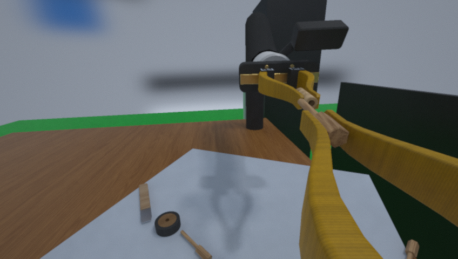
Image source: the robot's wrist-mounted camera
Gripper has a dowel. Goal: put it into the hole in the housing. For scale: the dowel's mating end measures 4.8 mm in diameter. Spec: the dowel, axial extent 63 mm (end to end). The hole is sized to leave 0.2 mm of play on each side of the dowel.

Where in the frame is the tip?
(300, 101)

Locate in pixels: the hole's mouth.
(311, 103)

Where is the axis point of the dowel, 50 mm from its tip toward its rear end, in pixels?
(326, 127)

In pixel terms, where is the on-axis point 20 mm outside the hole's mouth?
(321, 111)

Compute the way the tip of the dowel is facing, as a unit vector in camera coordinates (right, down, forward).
[0.08, -0.40, 0.91]

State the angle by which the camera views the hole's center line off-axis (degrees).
26 deg

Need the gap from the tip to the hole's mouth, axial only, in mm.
6 mm

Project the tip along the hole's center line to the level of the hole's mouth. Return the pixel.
(298, 99)

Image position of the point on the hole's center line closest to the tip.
(314, 105)

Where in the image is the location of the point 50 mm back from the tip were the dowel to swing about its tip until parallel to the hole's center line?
(328, 128)

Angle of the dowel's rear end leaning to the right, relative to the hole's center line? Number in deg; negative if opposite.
-1

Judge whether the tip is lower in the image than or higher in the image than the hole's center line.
higher

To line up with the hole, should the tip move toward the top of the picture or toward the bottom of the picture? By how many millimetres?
down, 3 mm

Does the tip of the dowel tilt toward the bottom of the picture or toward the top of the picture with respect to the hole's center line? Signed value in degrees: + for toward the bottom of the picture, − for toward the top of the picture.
1

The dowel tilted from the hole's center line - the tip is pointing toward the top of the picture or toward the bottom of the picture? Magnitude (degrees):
down, 1 deg

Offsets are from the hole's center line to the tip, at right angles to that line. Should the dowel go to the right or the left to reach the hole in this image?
The right

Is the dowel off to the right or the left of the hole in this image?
The left
